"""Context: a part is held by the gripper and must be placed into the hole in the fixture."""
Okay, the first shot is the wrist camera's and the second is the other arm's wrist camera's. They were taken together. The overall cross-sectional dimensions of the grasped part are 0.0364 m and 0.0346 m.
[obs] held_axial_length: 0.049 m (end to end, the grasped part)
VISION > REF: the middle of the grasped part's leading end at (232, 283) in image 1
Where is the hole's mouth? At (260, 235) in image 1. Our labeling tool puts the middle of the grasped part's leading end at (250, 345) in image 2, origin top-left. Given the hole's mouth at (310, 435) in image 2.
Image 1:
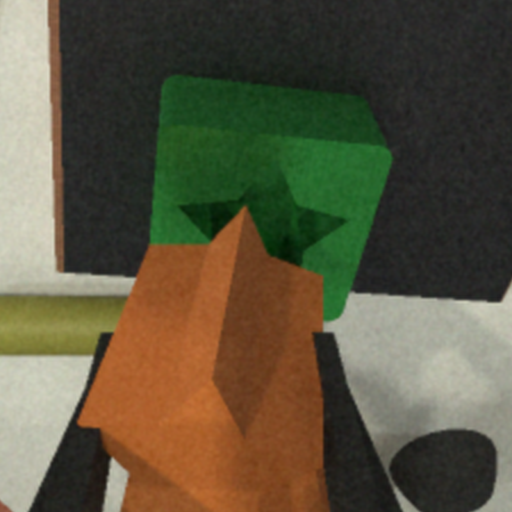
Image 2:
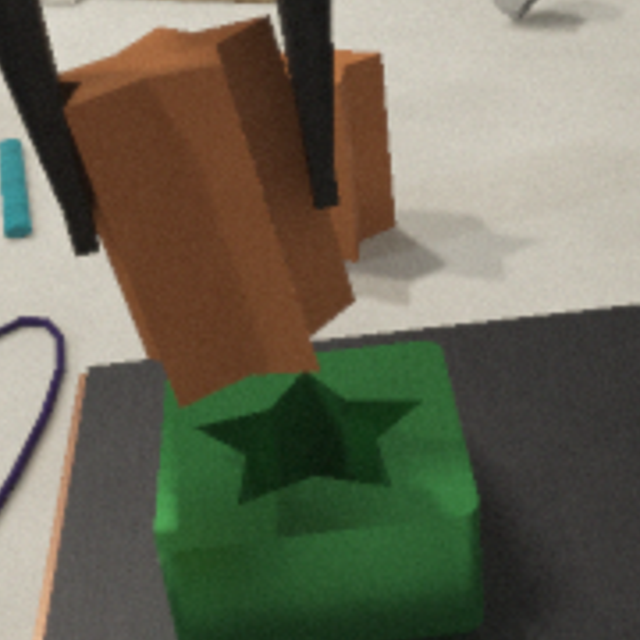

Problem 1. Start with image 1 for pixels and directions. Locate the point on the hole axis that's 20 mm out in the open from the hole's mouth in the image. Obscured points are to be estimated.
(268, 292)
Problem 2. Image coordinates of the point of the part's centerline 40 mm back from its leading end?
(204, 426)
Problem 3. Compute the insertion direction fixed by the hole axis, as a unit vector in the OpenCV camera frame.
[-0.07, -0.62, 0.79]
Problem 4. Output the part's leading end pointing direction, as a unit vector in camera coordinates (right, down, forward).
[0.09, -0.53, 0.85]
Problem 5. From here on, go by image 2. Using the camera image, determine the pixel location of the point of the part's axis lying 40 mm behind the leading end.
(169, 114)
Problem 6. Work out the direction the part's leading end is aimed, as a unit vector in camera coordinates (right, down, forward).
[0.25, 0.83, 0.49]
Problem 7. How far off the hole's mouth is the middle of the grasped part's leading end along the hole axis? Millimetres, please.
18.7 mm
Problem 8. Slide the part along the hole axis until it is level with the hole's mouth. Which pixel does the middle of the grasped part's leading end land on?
(265, 438)
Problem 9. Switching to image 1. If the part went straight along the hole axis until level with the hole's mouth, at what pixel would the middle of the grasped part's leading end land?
(228, 230)
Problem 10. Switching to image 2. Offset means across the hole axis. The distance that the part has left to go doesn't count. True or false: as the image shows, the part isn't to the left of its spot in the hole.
False
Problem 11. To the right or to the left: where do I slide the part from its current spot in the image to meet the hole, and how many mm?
To the right, 7.7 mm
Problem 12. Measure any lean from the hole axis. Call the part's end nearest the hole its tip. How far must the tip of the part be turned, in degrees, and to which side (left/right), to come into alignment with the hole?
10 degrees, left
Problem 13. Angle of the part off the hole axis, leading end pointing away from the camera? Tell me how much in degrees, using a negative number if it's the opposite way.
-5
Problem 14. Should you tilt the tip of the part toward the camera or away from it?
away
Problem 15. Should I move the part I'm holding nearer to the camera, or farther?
I should move it nearer.
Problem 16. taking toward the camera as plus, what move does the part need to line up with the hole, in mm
+1.1 mm
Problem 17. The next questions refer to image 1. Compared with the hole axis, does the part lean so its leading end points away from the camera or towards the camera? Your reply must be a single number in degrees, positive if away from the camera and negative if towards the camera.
+7
